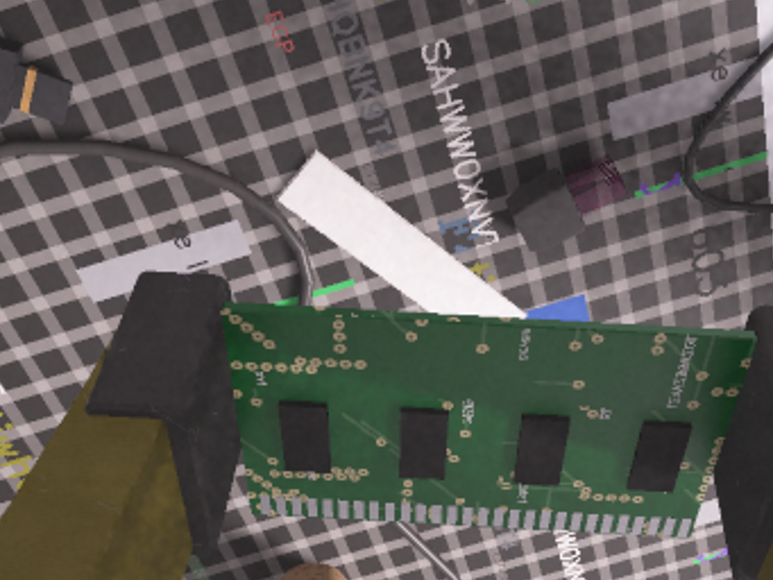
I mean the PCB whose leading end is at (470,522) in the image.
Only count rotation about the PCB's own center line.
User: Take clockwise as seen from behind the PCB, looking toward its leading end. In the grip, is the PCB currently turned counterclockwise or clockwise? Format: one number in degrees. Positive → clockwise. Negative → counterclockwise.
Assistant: 0.0

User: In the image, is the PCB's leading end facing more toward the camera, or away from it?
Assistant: Away
